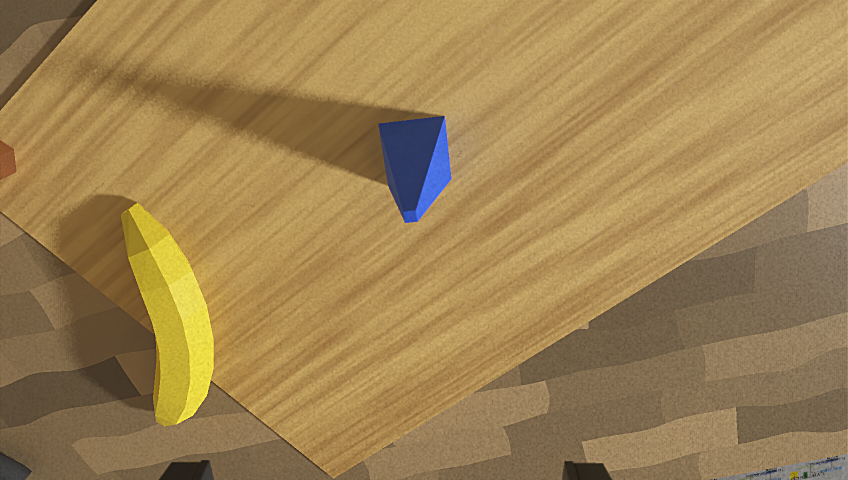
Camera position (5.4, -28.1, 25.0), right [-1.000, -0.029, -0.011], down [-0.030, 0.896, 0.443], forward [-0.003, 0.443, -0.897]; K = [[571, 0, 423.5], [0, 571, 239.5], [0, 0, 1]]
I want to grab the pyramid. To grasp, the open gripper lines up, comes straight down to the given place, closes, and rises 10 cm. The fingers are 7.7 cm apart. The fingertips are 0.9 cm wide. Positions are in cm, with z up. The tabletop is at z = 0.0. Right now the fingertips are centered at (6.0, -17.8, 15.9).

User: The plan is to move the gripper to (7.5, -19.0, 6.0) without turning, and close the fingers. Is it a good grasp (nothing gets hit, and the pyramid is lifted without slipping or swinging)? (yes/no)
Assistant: no

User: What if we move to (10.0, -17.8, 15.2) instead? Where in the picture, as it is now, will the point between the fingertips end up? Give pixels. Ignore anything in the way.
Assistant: (215, 443)

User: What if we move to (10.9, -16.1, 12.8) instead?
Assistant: (220, 423)

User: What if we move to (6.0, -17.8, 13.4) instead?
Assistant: (391, 395)

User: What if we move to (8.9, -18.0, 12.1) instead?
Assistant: (293, 356)
